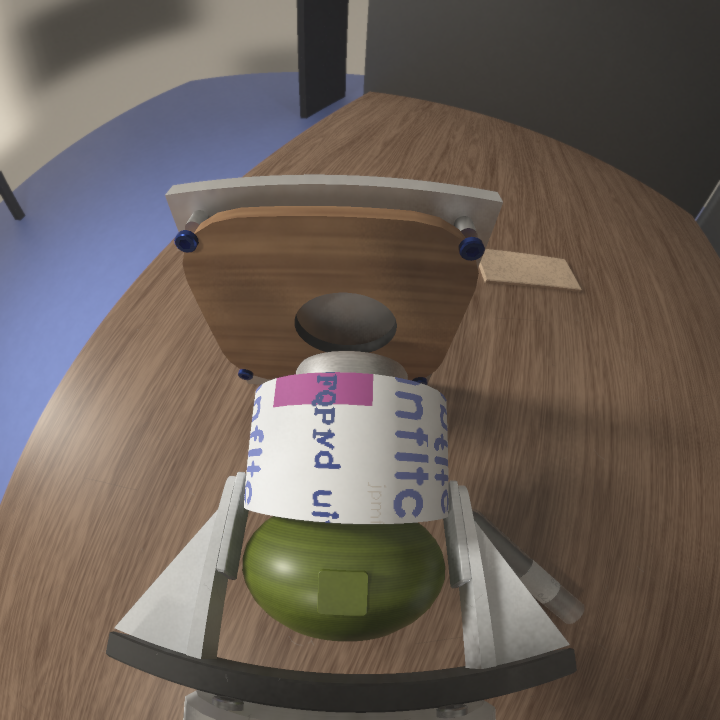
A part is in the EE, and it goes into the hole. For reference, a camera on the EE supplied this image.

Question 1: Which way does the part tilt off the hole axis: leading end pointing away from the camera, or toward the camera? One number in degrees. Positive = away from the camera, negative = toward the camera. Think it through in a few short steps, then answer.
If it were straight, the part would be seen about 61° from end-on
It's seen about 70° from end-on
Its tail end leans 70 - 61 = 9° away from the camera, so its leading end points toward the camera
Answer: -9

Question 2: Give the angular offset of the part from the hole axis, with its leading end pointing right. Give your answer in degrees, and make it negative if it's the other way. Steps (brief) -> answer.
Leading end at (352, 372)
50 mm back along its center line: (344, 557)
If it were straight, that would be at (344, 561)
The difference has a component of 0.5 px left
At about 4.17 px/mm, that's 0.5 / 4.17 = 0.1 mm
Its tail end leans asin(0.1 / 50) = 0° that way
Answer: 0

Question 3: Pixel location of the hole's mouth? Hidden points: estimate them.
(345, 327)

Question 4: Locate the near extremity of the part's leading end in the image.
(354, 351)

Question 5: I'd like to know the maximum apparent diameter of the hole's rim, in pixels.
103 px

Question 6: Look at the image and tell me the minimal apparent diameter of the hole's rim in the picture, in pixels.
62 px

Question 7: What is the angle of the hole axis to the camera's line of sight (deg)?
53°

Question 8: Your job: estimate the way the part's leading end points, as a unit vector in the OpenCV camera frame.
[0.04, -0.92, 0.38]

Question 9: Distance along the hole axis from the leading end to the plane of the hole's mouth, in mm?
15.5 mm

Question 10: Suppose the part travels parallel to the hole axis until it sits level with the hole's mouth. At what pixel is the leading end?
(354, 328)

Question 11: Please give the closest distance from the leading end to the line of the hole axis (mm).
2.6 mm
